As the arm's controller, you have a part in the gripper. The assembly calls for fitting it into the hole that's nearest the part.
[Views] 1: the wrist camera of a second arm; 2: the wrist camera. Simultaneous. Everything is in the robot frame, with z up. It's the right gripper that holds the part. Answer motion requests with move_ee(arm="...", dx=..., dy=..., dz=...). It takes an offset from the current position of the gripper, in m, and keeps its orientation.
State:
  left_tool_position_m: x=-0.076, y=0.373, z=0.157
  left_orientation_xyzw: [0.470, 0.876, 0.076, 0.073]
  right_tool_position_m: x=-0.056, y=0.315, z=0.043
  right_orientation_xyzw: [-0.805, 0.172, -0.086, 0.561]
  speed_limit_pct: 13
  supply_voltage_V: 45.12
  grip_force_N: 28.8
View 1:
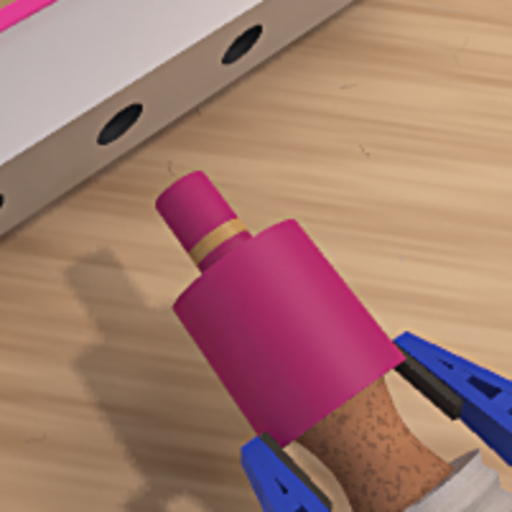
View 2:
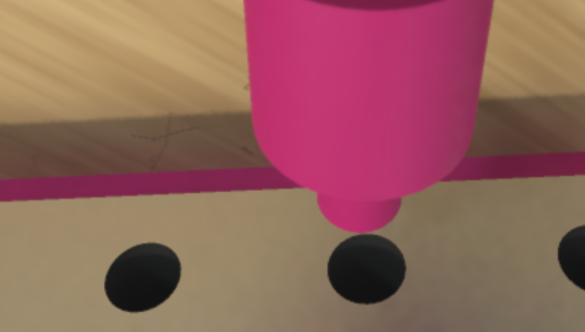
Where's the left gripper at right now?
x=-0.076, y=0.373, z=0.157
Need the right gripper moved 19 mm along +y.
move_ee(arm="right", dx=0.000, dy=0.019, dz=0.000)
